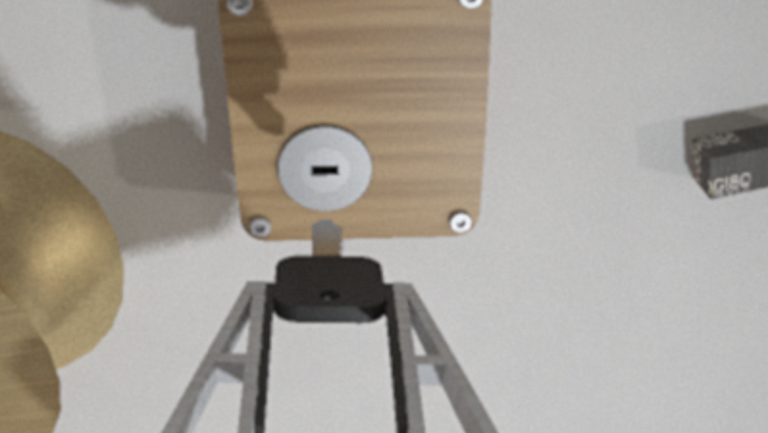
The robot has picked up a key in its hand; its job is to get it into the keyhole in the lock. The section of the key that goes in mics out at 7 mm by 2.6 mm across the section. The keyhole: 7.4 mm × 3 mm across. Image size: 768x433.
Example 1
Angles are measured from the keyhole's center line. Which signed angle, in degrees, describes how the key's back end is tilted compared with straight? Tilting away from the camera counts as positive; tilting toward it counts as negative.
-7°

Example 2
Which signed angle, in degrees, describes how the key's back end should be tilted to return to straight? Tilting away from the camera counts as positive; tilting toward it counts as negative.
+7°

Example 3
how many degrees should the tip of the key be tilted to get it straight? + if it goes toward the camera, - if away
+7°

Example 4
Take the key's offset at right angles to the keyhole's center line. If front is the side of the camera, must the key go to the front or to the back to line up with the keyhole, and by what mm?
To the front, 1 mm.
